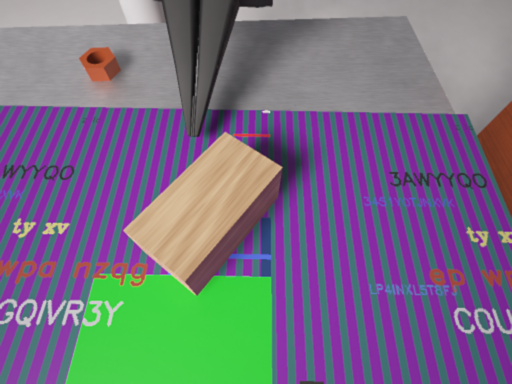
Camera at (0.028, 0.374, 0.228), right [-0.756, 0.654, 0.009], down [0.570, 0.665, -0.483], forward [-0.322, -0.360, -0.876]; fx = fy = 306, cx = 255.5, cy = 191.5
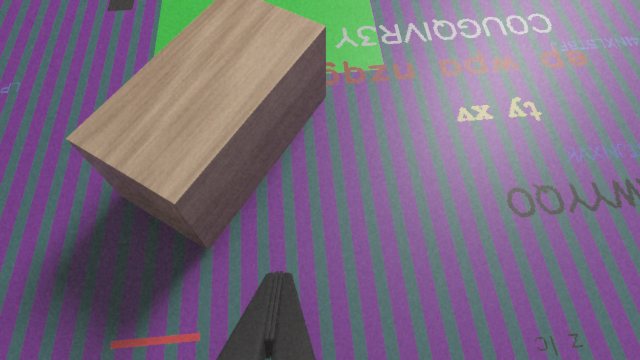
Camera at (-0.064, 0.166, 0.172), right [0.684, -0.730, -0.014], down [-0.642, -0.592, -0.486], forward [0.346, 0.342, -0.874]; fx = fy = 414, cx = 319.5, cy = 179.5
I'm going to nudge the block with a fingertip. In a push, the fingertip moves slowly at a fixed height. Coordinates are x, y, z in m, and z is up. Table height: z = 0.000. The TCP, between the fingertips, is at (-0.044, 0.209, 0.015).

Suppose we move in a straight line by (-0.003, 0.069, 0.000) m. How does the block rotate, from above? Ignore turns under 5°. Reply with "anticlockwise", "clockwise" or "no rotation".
clockwise
